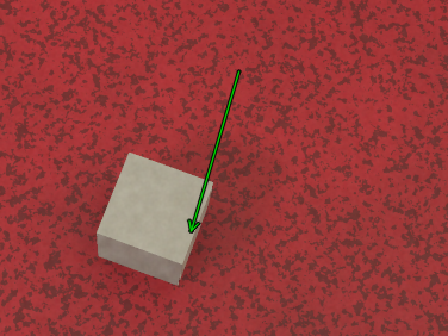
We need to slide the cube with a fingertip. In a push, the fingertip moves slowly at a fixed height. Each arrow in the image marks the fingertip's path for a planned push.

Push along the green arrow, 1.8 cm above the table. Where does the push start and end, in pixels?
From (239, 71) to (191, 230)

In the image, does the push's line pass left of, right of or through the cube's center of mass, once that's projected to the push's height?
Right of it

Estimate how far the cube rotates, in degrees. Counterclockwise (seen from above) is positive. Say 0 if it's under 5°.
-52
